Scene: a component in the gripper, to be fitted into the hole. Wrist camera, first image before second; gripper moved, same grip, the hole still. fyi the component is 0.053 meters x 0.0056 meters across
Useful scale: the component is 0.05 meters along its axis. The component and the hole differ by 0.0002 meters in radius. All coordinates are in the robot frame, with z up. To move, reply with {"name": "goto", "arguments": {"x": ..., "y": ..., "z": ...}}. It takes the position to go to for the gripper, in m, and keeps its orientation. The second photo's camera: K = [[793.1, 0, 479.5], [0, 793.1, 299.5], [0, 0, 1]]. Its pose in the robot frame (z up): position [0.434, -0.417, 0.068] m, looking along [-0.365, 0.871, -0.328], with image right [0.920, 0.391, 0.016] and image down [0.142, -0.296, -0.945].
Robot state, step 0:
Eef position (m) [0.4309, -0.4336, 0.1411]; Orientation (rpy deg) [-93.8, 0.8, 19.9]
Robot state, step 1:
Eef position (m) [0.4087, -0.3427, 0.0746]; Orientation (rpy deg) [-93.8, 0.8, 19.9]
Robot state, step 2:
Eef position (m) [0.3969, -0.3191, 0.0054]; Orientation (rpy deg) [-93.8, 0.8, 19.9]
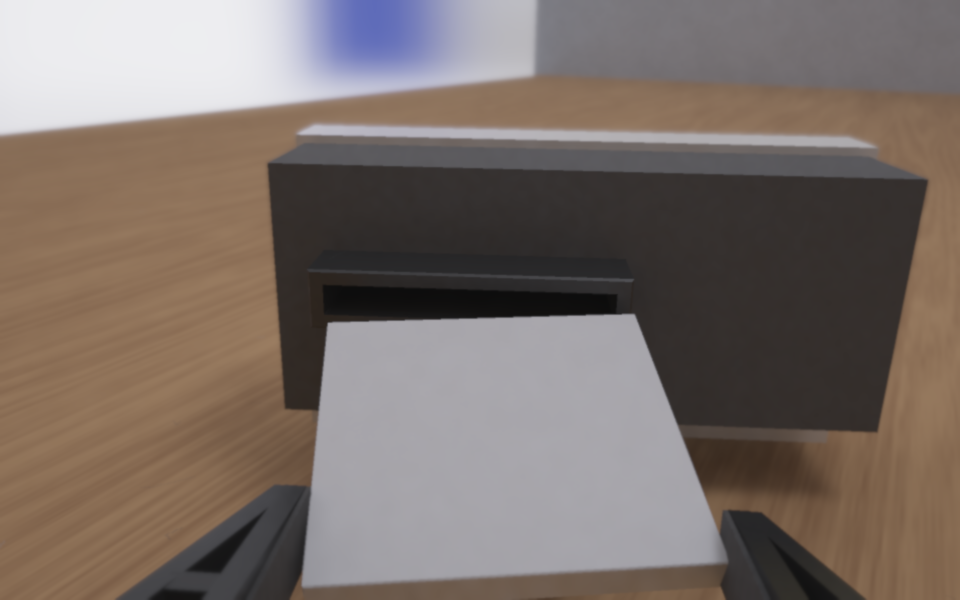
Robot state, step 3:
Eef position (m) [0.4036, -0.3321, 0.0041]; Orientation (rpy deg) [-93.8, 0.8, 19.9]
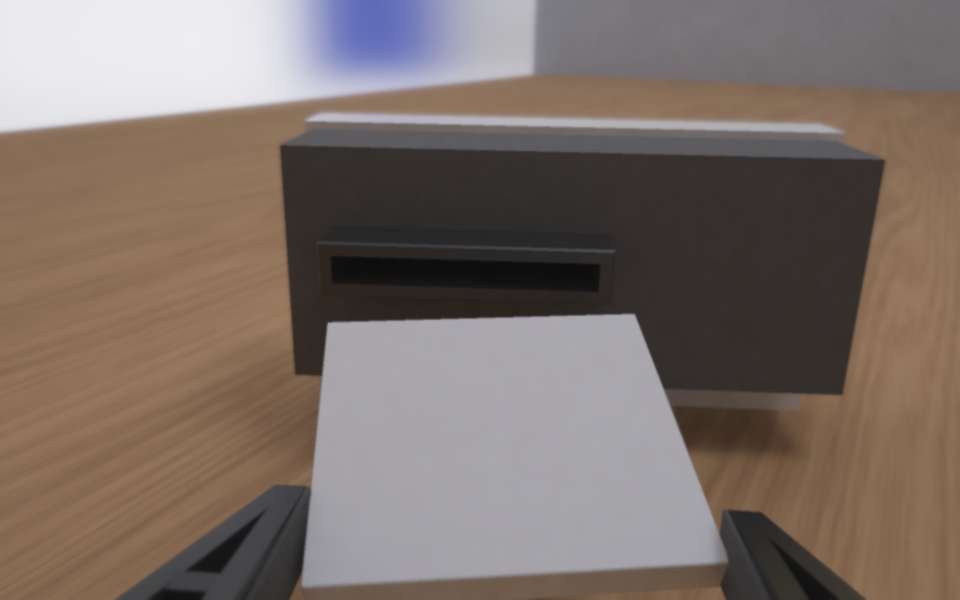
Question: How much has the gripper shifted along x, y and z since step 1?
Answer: [-0.0051, 0.0106, -0.0705]
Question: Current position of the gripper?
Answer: [0.4036, -0.3321, 0.0041]
